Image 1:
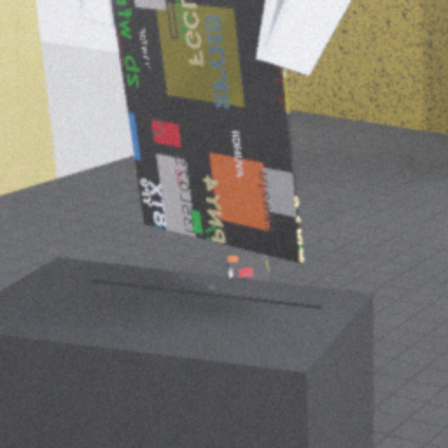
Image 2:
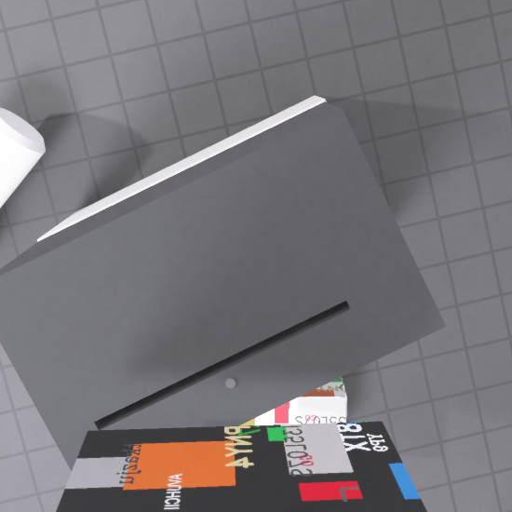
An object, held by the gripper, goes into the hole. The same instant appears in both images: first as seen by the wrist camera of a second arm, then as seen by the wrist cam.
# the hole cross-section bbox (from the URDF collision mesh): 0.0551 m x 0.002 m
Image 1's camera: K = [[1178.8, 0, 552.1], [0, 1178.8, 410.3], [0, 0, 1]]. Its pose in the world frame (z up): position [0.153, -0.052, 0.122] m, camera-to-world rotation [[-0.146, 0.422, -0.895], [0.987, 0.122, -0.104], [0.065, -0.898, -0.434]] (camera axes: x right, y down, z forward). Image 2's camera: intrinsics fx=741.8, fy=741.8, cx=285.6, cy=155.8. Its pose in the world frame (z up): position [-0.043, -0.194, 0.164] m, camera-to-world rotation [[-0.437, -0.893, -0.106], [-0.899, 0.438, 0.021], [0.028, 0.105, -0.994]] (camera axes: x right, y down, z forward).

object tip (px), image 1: x=219, y=243
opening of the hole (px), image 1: x=205, y=294
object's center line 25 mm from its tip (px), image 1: x=206, y=135
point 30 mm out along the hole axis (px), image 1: x=196, y=165
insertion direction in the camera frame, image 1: [-0.07, 0.90, 0.43]
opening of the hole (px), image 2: x=221, y=365
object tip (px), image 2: x=237, y=427
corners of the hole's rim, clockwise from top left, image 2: x=95, y=421, x=344, y=301, x=348, y=310, x=100, y=429
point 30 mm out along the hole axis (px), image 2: x=210, y=440
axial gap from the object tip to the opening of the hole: 9.6 mm
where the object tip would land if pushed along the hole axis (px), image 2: x=239, y=404
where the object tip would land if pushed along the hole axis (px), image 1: x=222, y=282

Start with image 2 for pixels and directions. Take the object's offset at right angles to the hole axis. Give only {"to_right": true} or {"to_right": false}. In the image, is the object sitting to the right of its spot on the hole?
{"to_right": true}

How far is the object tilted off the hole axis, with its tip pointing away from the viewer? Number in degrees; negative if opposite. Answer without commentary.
2

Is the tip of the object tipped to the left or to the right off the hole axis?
left

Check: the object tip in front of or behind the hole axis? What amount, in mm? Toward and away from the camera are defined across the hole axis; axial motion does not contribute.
behind, 7.6 mm

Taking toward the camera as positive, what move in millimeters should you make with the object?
7.6 mm

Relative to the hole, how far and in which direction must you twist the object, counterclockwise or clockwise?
Twist it 26° counterclockwise.

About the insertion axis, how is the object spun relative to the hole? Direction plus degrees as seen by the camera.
CW 26°

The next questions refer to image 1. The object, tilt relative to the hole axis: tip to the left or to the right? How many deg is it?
right, 3 degrees

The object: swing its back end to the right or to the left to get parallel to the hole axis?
right

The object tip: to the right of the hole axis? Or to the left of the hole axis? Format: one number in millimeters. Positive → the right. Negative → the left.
4.0
